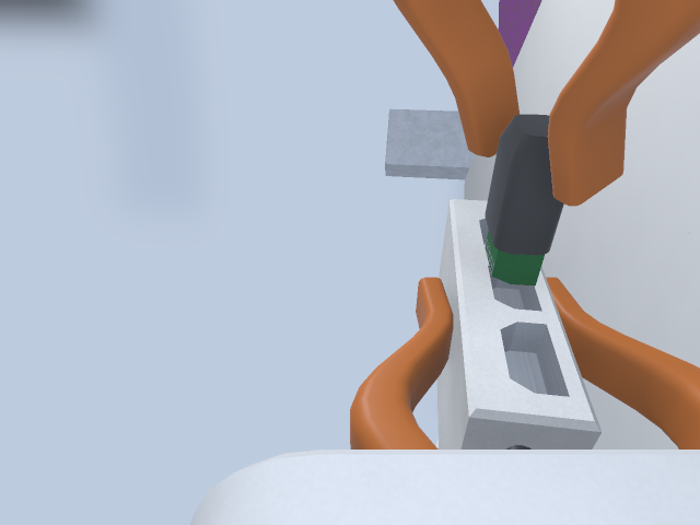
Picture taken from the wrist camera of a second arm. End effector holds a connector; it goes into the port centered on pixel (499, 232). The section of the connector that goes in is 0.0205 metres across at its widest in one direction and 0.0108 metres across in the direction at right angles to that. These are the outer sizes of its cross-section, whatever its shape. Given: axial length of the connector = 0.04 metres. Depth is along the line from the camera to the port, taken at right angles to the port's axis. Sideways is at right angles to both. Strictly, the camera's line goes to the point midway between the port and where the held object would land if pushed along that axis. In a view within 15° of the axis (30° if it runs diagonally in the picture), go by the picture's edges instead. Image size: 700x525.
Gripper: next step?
Shift the connector 4 mm left and 16 mm to the far side. Then slide it straight in.
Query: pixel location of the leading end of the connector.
[507, 263]
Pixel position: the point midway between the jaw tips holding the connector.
[536, 164]
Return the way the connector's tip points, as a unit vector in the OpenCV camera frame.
[0.01, 0.82, 0.57]
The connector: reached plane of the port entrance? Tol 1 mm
Yes
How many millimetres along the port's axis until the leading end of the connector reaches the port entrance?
0 mm
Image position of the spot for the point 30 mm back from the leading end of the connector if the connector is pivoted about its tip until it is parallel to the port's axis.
[532, 164]
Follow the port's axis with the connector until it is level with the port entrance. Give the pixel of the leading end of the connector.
[507, 264]
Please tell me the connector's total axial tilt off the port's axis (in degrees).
1°
